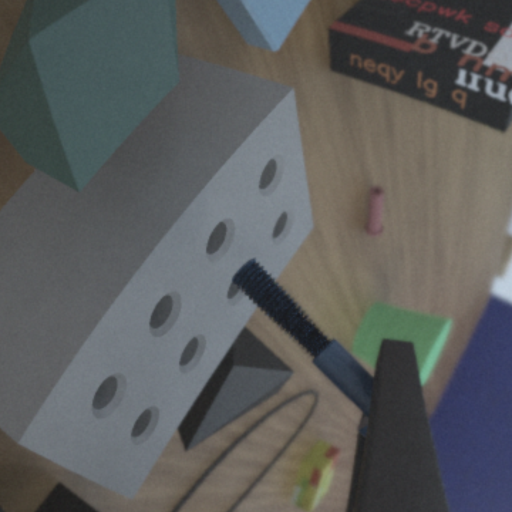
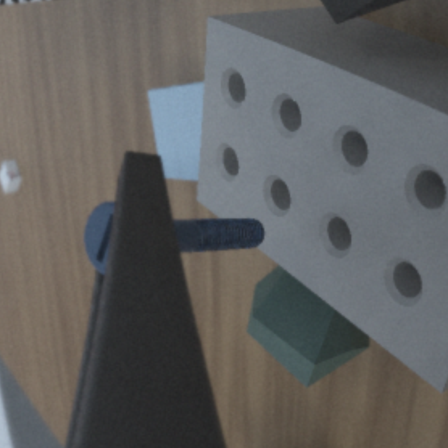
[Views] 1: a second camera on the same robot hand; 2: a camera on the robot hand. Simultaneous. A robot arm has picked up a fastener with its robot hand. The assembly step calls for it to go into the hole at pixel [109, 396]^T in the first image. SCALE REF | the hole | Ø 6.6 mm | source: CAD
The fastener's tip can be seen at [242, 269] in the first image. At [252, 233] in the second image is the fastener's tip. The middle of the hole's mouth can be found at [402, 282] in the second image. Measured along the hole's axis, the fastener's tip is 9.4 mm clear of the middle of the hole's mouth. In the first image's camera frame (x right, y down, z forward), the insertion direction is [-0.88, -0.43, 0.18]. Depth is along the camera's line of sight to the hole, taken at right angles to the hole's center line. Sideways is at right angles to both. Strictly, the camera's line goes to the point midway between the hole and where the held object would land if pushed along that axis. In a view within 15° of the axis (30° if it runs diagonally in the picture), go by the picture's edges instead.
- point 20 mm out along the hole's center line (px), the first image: [199, 454]
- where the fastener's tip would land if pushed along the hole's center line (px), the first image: [201, 249]
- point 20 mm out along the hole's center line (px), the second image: [318, 321]
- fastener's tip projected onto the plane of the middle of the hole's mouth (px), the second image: [289, 221]

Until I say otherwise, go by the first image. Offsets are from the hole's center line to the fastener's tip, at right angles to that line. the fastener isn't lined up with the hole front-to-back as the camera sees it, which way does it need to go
forward, toward the camera

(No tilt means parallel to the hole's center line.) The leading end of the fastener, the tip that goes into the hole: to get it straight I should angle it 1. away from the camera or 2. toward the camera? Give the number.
1

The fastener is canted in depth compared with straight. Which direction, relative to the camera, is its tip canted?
Toward the camera
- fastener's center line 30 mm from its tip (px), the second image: [147, 237]
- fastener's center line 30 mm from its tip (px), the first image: [364, 391]

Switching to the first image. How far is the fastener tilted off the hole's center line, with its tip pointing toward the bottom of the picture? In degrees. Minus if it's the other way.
-17

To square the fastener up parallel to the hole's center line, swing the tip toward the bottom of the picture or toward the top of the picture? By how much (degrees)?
down, 17 degrees
